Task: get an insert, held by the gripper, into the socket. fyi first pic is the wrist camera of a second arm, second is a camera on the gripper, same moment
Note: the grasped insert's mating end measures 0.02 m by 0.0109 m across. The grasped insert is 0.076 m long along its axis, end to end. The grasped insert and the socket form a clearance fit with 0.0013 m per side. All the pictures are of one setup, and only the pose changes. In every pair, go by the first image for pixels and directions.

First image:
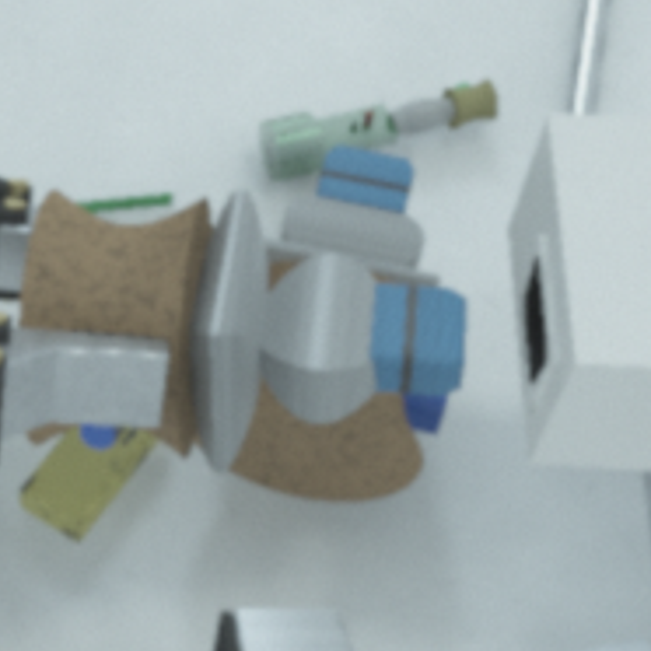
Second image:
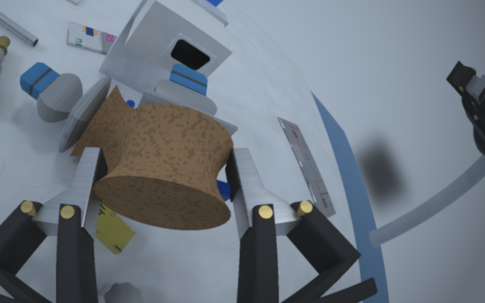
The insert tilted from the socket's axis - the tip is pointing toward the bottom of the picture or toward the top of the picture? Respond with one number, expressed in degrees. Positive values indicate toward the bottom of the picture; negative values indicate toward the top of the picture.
1
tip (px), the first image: (464, 345)

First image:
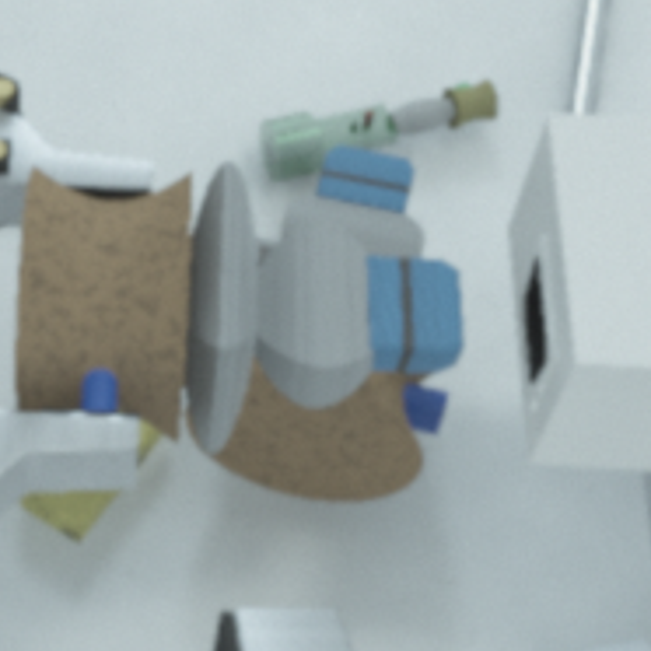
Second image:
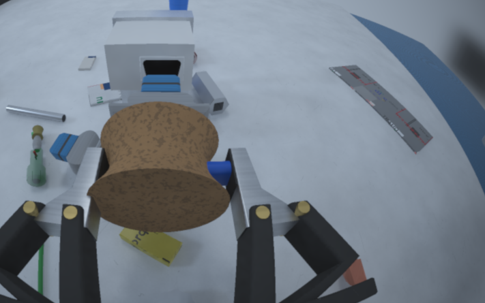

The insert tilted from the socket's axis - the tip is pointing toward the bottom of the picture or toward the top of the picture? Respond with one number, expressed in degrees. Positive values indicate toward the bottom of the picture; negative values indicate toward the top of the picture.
0
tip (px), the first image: (457, 320)

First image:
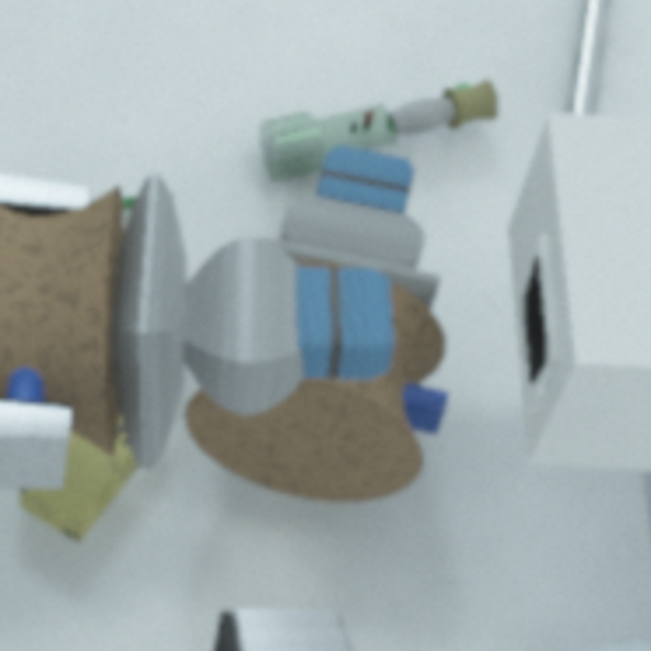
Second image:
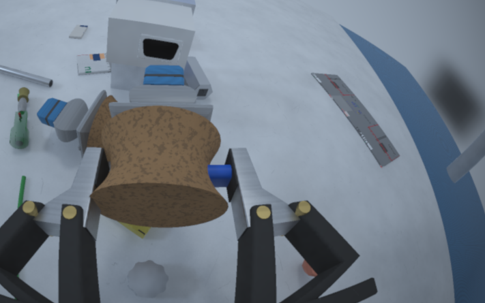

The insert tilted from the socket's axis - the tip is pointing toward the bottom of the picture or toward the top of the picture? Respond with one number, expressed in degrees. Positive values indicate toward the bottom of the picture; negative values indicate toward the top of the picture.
-1
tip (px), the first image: (389, 327)

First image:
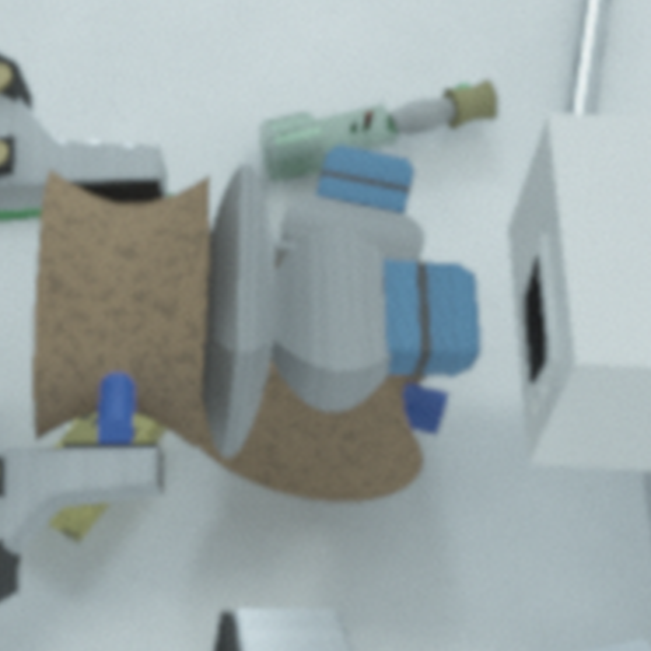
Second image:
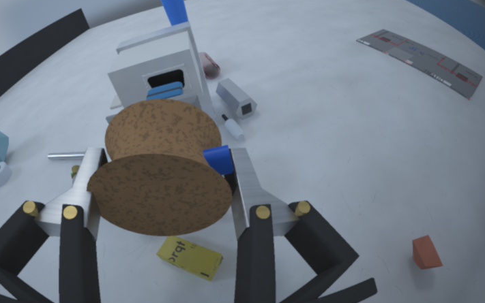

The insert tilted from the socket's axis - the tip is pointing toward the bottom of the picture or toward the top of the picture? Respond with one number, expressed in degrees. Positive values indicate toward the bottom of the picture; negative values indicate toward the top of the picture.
0
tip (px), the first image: (473, 324)

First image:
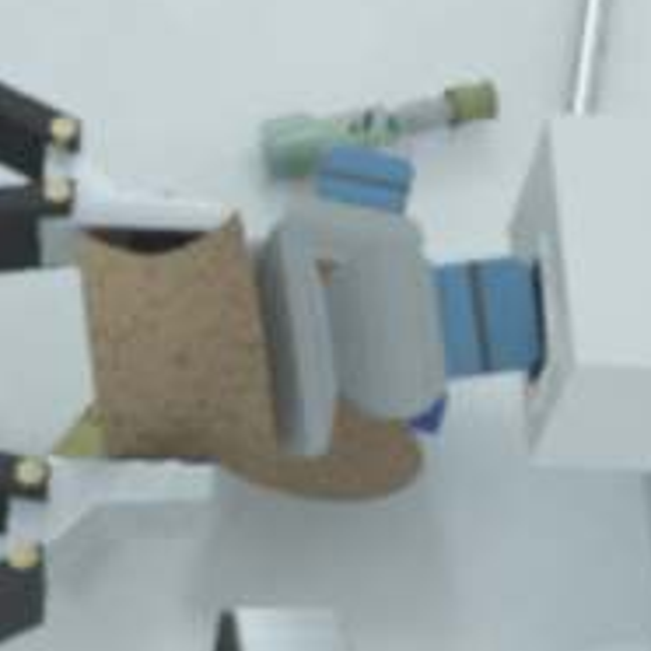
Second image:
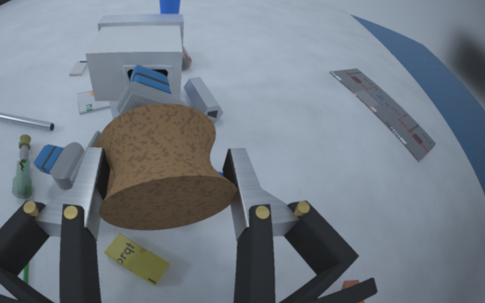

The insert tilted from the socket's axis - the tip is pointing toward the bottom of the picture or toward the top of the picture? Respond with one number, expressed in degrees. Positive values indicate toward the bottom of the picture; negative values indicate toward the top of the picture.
-10
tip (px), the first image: (529, 312)

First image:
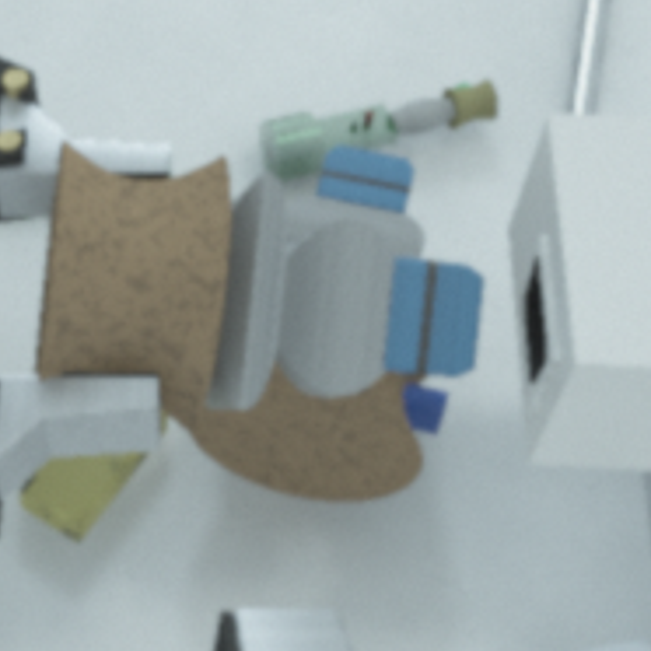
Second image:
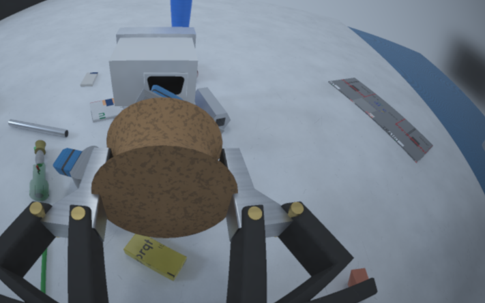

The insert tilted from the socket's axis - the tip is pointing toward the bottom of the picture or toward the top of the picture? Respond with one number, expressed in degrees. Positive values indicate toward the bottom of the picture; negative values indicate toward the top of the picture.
4
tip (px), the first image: (472, 324)
